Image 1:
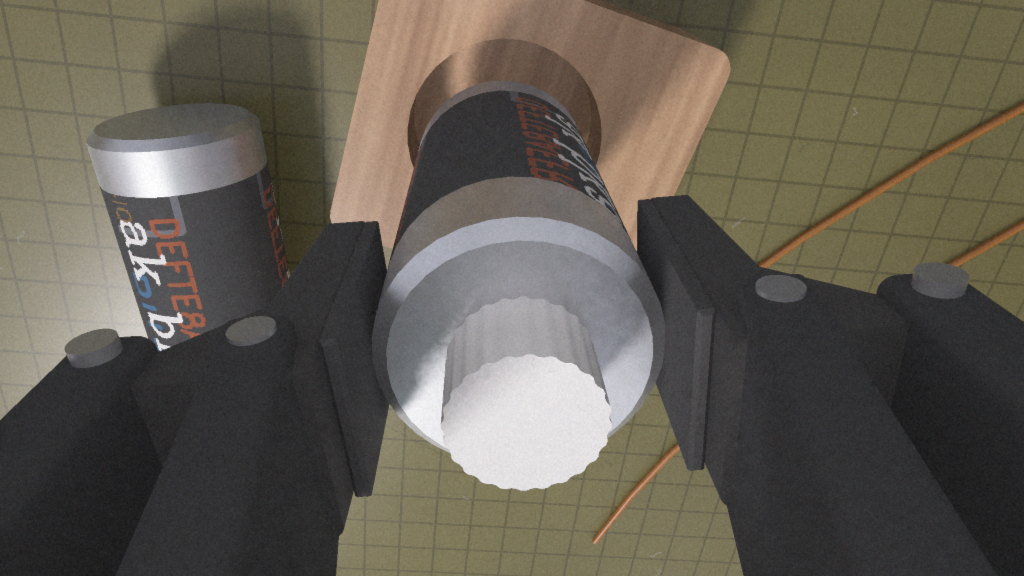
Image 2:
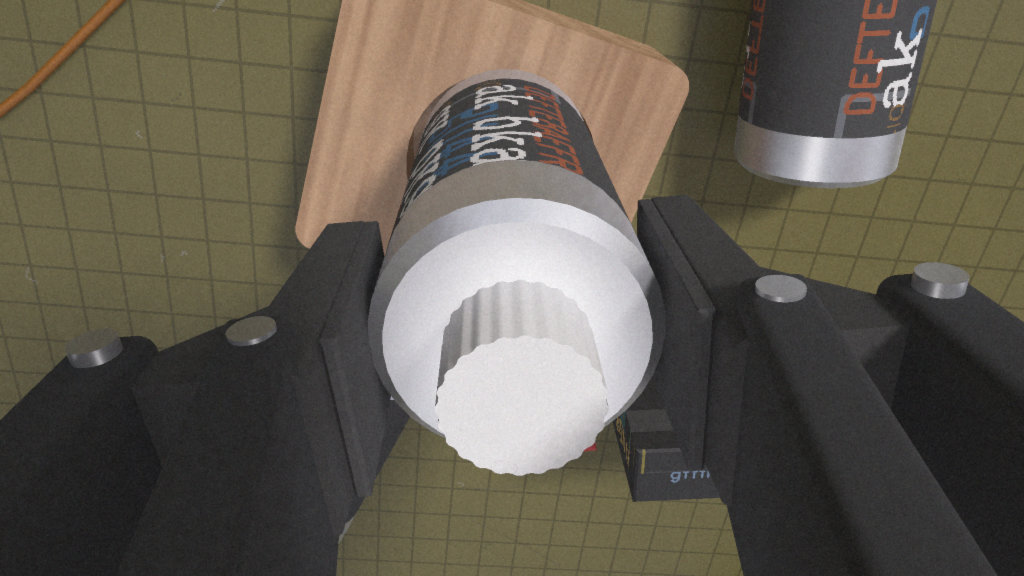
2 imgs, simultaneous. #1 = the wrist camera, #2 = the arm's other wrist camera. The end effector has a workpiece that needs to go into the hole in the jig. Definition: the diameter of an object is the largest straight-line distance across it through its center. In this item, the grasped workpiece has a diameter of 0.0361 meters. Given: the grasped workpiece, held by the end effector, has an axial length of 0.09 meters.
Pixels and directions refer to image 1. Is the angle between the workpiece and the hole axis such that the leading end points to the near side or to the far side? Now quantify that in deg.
0.0°

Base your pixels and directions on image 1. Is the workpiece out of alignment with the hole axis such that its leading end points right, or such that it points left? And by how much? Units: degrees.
left, 0.3°

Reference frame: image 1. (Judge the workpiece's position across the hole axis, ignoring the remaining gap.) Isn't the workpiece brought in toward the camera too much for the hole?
No

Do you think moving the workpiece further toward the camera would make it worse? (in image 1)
No
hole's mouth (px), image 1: [505, 140]
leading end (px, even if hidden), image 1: [501, 162]
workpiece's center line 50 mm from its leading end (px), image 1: [511, 261]
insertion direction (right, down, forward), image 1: [-0.04, -0.47, 0.88]
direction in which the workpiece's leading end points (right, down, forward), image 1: [-0.04, -0.47, 0.88]
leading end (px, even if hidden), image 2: [505, 152]
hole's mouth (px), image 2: [501, 169]
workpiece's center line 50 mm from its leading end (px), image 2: [511, 248]
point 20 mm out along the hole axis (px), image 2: [503, 202]
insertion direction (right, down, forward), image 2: [-0.03, -0.47, 0.88]
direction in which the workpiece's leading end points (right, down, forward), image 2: [-0.03, -0.47, 0.88]
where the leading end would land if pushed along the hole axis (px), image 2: [505, 150]
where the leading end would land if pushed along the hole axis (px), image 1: [501, 160]

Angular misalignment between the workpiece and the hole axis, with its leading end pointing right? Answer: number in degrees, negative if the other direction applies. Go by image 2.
0.3
